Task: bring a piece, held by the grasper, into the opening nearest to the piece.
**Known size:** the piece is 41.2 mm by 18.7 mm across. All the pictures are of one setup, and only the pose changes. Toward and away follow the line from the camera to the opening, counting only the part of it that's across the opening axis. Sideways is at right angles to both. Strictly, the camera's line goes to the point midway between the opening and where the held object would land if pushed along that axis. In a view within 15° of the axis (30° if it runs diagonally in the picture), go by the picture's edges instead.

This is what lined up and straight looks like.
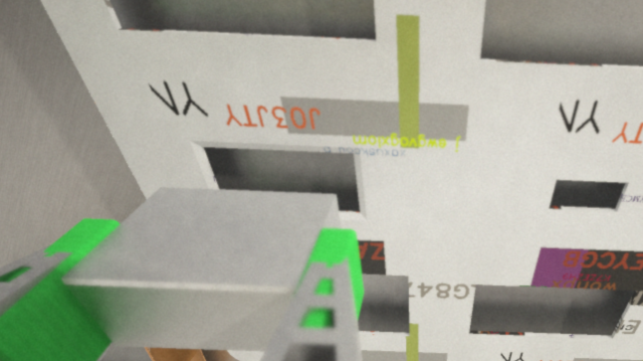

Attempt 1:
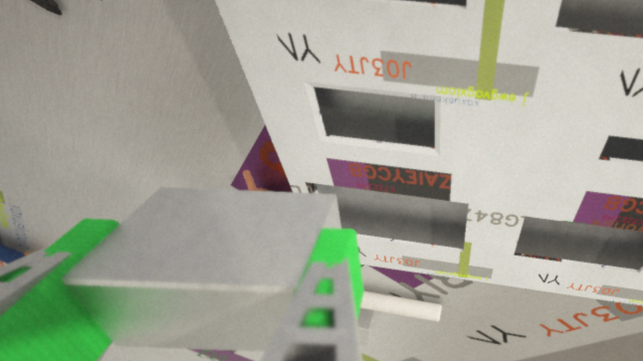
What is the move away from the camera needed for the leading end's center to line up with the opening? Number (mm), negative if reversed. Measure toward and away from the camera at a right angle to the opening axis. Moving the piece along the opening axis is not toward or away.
0.8
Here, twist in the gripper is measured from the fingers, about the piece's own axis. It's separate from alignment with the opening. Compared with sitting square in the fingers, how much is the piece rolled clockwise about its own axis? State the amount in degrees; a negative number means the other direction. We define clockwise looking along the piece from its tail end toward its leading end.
0
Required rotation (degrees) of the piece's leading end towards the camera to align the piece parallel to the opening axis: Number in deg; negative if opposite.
17

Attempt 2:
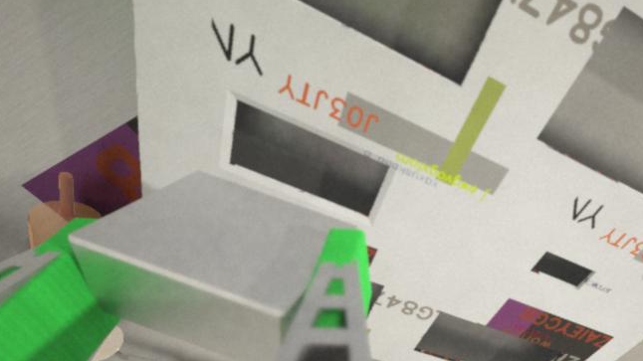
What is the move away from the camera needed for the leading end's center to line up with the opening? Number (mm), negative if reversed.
-7.4
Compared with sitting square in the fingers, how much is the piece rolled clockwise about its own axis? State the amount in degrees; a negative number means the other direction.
12

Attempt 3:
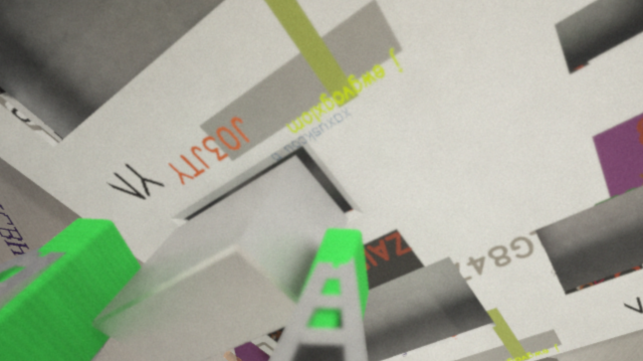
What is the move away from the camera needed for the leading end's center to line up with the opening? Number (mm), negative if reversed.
0.1
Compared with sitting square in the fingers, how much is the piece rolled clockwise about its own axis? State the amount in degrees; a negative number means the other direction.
-31
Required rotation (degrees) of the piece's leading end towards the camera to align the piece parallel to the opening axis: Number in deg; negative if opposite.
0

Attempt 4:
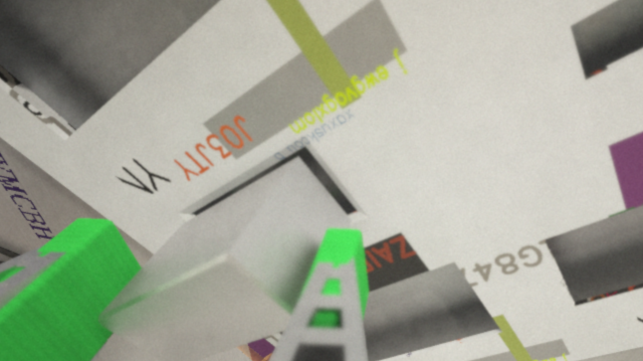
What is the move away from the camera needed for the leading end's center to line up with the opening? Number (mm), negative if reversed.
0.1
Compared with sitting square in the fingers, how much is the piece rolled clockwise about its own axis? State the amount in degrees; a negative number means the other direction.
-31
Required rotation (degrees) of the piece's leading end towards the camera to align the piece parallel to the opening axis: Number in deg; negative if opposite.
0

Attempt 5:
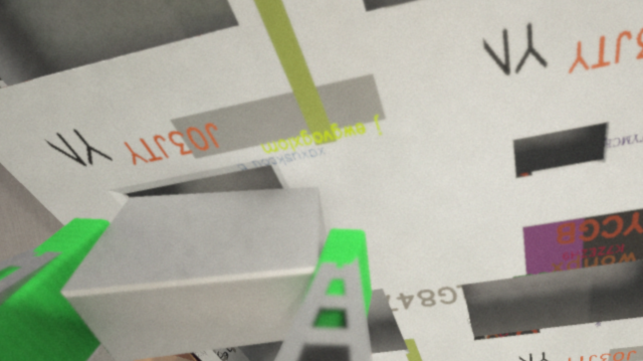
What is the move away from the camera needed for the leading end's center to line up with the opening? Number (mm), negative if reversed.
6.6
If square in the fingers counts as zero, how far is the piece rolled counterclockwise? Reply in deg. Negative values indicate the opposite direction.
-1
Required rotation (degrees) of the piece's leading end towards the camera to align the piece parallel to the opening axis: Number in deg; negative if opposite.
11
